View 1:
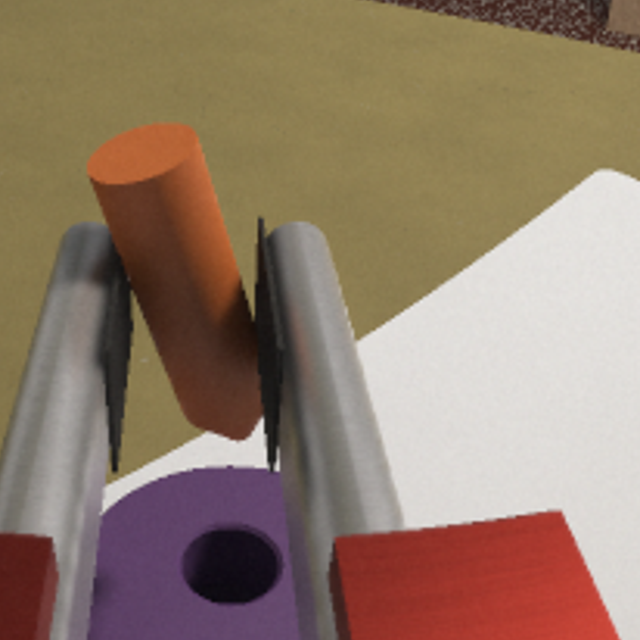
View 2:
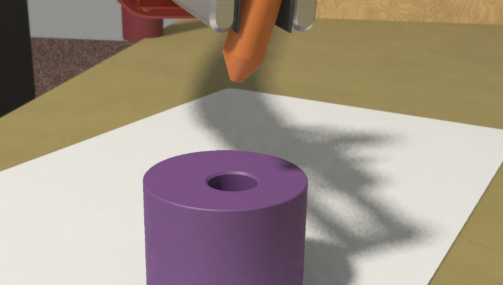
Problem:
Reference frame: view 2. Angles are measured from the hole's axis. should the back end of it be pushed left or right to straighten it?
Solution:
left
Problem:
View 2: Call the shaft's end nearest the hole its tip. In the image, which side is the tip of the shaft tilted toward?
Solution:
Left
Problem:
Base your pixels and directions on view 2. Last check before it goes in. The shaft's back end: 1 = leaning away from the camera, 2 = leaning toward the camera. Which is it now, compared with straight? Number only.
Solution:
1
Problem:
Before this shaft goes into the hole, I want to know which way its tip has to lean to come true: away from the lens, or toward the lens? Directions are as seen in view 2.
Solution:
Away from the lens
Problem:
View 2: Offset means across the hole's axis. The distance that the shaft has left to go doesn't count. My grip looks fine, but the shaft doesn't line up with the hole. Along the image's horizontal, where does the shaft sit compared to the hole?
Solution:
To the right of it.
